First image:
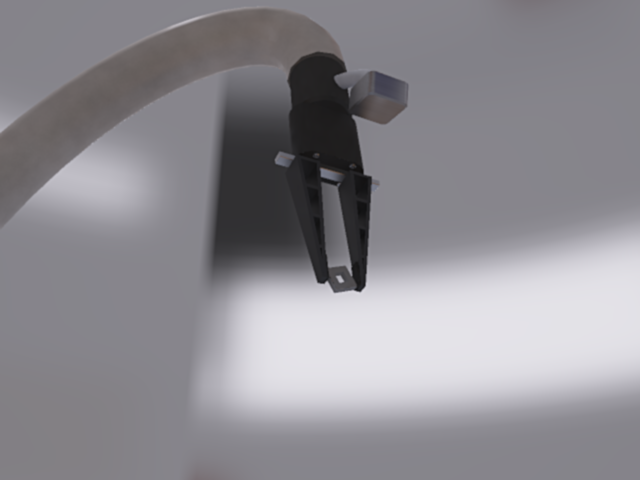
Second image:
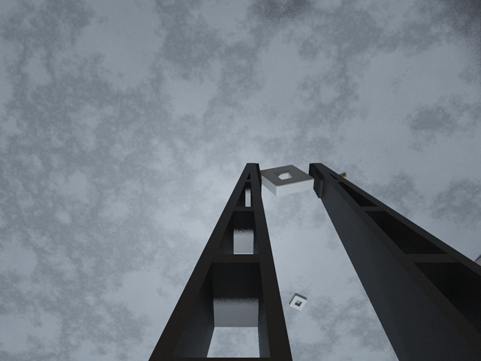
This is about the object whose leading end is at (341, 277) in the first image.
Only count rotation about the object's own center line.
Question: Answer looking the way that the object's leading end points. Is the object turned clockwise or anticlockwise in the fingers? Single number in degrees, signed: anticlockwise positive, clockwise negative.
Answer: -23
